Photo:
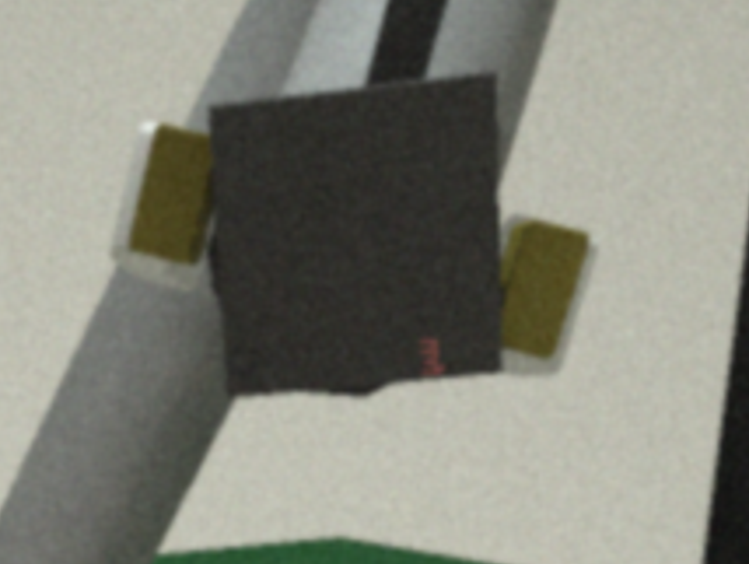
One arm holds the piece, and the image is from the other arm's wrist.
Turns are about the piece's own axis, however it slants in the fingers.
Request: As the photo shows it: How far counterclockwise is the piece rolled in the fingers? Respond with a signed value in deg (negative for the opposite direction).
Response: 19
